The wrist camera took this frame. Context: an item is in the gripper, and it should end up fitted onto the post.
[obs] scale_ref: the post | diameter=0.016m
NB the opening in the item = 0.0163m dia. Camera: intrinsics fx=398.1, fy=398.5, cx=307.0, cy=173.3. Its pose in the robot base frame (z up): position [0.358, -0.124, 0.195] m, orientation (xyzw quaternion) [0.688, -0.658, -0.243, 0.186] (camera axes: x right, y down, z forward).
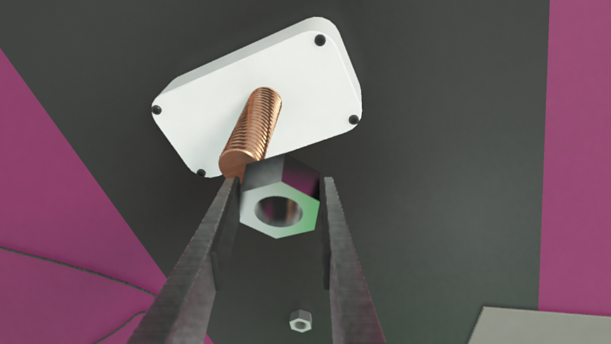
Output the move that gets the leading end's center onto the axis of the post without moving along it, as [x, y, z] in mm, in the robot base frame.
[2.9, 16.2, 0.0]

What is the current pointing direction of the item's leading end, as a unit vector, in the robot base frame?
[0.17, 0.04, -0.99]

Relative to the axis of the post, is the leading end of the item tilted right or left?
Left

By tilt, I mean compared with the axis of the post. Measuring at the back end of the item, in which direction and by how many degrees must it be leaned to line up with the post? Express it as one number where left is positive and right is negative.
+5.1°

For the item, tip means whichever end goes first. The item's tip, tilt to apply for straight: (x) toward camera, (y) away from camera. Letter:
y

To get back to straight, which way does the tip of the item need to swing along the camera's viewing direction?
Away from the camera
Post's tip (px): x=239, y=167
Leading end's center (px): x=282, y=182
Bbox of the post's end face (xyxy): [219, 150, 258, 183]
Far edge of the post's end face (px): x=234, y=182
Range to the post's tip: 14.6 cm
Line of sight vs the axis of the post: 37.4°
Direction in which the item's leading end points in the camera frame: [0.05, -0.71, 0.71]
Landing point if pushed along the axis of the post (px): x=283, y=177
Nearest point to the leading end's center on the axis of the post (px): x=236, y=172
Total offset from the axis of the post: 16.4 mm
